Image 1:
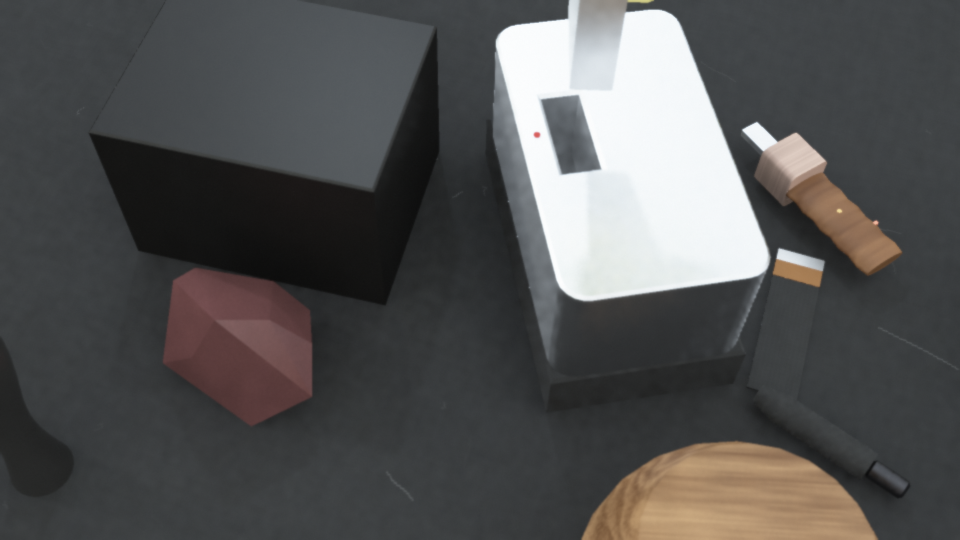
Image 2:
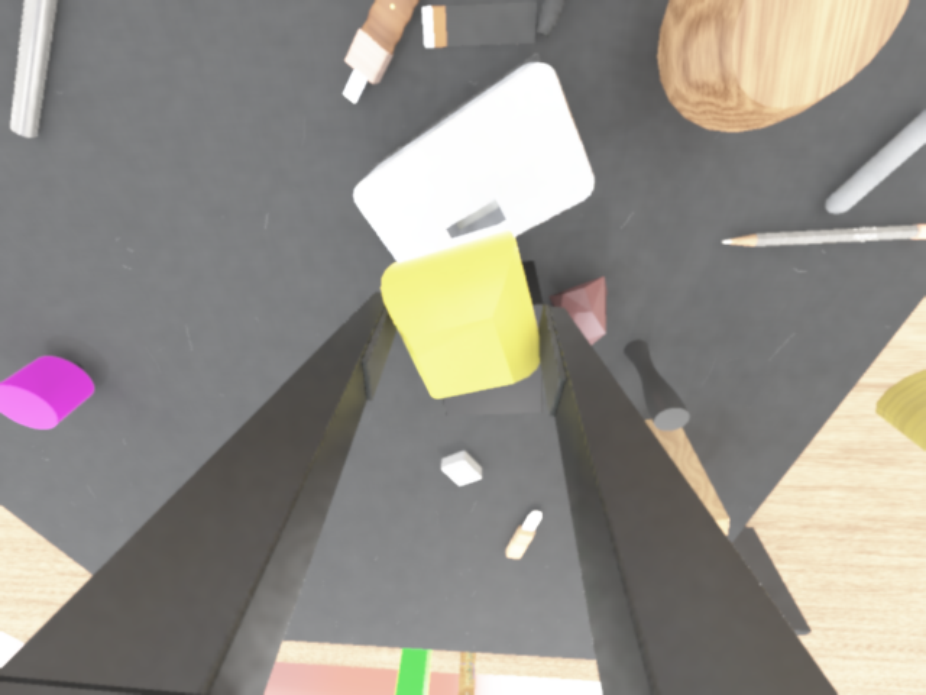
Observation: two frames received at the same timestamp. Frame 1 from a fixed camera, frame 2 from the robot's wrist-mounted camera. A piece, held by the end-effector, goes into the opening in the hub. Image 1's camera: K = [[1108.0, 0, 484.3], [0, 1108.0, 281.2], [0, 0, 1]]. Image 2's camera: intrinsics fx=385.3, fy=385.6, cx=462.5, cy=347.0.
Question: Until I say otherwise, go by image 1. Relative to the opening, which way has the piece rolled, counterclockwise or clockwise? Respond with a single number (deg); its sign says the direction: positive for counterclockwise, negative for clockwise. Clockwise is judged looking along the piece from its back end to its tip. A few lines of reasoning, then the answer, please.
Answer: Across its tip, its midline runs from (569, 51) to (609, 53)
Matched to the opening, that would run from (569, 54) to (608, 50)
So it's rolled about 12° clockwise
Answer: -12
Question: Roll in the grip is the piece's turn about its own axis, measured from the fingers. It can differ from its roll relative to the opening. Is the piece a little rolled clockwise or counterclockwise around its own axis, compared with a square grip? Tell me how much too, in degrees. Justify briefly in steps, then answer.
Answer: Across its tip, its midline runs from (569, 51) to (609, 53)
Square in the fingers, that would run from (570, 46) to (608, 58)
So it's rolled about 22° counterclockwise
Answer: counterclockwise, 22°
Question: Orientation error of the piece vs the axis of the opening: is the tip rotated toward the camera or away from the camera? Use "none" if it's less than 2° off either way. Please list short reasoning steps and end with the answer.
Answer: Tip at (589, 52)
10 mm back along its center line: (593, 21)
If it were straight, that would be at (593, 21)
The difference has a component of 0.0 px away from the camera
At about 3.04 px/mm, that's 0.0 / 3.04 = 0.0 mm
Its back end leans asin(0.0 / 10) = 0° that way
Answer: none
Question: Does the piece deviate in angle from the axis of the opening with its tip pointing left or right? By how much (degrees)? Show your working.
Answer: Tip at (589, 52)
10 mm back along its center line: (593, 21)
If it were straight, that would be at (593, 21)
The difference has a component of 0.0 px right
At about 4.34 px/mm, that's 0.0 / 4.34 = 0.0 mm
Its back end leans asin(0.0 / 10) = 0° that way
Answer: 0°
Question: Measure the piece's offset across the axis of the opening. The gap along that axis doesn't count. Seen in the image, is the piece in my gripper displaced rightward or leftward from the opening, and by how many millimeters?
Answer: Rightward, 2.0 mm
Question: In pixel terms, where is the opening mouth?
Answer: (571, 130)
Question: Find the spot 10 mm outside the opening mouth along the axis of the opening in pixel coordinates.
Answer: (574, 104)
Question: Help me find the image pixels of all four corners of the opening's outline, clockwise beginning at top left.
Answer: (540, 96), (579, 91), (602, 166), (562, 172)
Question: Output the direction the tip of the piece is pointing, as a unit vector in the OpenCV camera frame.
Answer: [-0.02, 0.55, 0.84]
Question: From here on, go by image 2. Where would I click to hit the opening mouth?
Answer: (475, 225)
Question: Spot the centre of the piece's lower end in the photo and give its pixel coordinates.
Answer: (472, 246)
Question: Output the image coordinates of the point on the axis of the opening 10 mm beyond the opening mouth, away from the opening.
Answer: (474, 233)
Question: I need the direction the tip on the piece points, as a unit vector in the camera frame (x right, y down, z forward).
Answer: [0.06, -0.60, 0.80]
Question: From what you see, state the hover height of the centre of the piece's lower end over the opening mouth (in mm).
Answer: 28.9 mm
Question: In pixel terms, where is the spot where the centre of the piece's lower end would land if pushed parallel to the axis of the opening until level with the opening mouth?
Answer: (475, 220)
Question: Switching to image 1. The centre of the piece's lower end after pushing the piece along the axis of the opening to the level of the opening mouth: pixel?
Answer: (578, 132)
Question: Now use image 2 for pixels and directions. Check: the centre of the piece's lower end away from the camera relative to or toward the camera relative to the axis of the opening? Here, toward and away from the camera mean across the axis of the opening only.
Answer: toward
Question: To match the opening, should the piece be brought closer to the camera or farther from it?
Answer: Farther
